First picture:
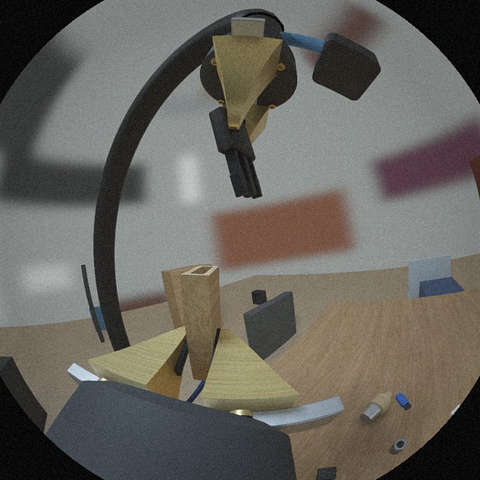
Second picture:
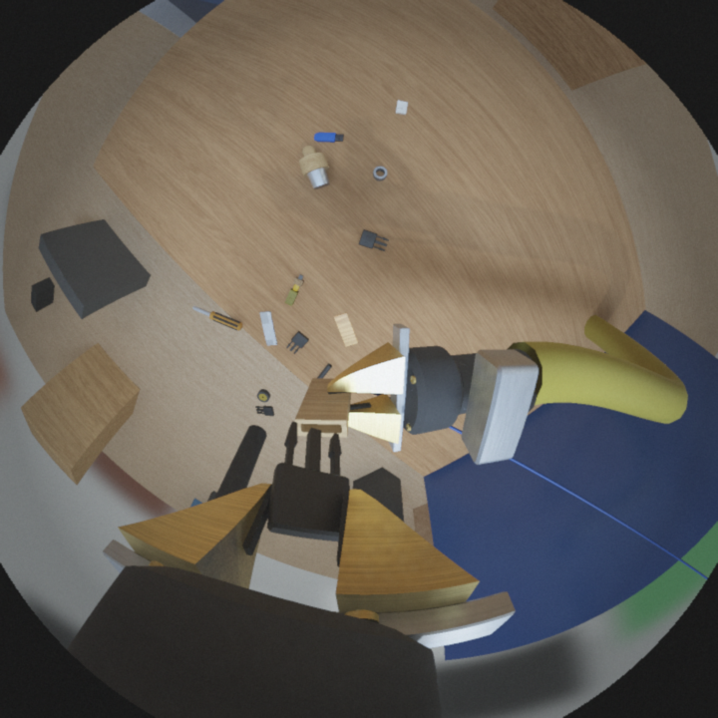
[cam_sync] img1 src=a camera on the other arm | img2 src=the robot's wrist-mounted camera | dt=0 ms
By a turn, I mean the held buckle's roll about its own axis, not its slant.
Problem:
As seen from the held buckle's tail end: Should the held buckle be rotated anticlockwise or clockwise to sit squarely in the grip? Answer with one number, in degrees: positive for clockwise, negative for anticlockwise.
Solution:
-28
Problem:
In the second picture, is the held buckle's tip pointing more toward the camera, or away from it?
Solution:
away
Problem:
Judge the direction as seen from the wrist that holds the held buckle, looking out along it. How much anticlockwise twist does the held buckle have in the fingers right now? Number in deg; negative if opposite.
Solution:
-28
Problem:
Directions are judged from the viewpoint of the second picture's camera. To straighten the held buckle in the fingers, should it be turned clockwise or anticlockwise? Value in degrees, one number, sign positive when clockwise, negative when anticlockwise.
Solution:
-28
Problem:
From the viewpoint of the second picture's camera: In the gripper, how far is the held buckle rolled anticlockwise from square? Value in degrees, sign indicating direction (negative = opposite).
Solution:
-28
